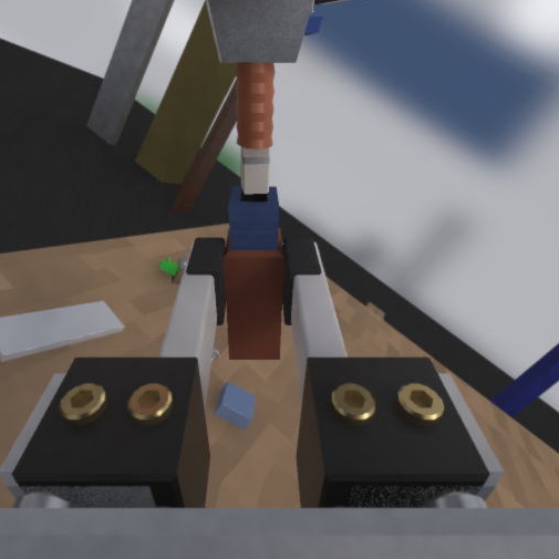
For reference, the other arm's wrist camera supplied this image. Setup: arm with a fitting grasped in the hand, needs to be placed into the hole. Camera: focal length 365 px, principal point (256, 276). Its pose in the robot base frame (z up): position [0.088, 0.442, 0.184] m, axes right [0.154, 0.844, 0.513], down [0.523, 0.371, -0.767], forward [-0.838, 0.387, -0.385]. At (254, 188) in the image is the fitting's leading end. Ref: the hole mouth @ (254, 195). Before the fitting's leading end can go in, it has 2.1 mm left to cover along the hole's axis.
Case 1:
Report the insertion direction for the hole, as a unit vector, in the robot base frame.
[0.02, 0.52, -0.86]
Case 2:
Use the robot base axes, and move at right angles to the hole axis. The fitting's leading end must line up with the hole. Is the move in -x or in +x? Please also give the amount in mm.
1.6 mm -x
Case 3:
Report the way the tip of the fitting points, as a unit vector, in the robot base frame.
[0.03, 0.51, -0.86]
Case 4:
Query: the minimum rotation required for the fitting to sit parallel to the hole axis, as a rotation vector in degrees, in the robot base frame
[1, 1, 0]
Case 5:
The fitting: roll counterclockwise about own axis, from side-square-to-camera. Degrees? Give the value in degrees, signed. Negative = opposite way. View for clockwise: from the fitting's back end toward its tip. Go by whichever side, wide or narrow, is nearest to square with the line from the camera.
6
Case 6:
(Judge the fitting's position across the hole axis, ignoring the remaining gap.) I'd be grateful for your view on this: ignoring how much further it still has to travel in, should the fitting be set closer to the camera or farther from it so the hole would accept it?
farther
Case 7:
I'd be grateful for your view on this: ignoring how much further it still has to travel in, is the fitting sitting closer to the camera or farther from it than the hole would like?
closer
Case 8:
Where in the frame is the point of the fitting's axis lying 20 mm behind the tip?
(254, 91)
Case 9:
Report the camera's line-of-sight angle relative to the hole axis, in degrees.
72
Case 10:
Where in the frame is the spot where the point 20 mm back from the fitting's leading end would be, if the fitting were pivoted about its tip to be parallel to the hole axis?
(254, 91)
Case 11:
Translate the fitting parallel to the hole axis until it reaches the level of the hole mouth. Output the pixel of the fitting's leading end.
(254, 197)
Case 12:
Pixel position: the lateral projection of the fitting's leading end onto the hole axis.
(254, 186)
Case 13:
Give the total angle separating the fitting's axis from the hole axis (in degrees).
1
